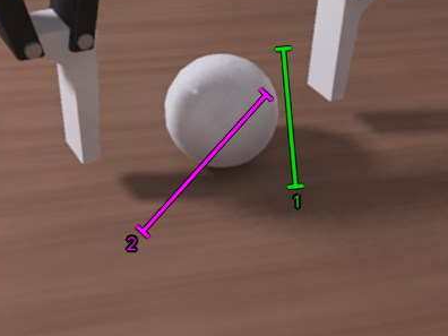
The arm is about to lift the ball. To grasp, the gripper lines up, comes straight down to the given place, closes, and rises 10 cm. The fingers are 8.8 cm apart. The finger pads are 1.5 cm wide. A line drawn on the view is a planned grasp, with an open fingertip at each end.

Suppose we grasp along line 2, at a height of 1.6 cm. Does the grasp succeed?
Yes.
